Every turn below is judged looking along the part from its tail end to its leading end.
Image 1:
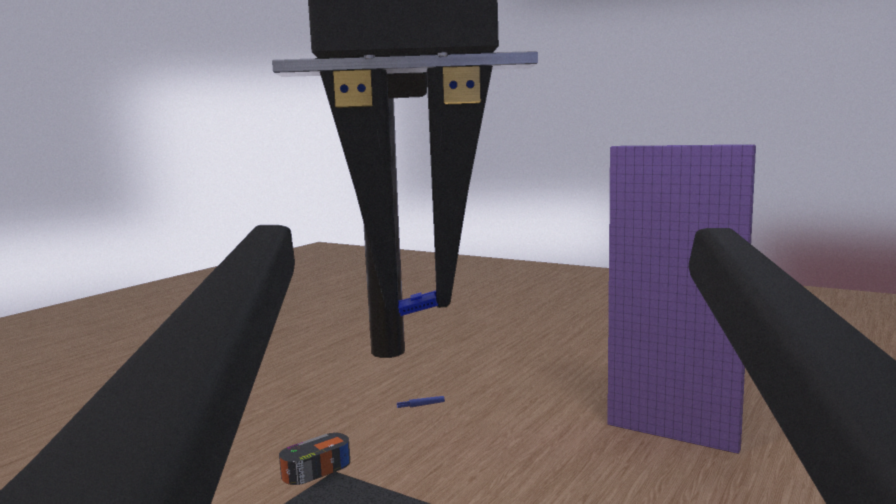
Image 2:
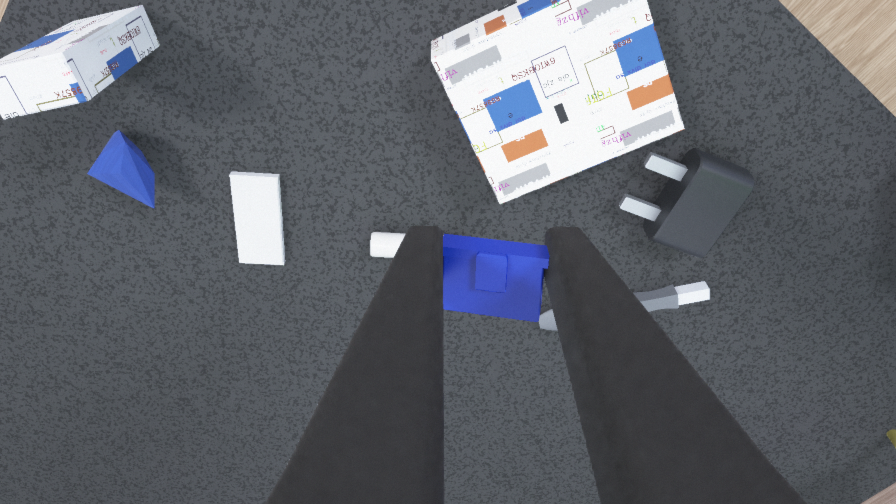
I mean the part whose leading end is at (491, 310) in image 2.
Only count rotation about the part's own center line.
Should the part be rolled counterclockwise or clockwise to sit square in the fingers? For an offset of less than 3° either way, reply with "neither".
counterclockwise

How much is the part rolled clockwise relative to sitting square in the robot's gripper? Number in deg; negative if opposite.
+13
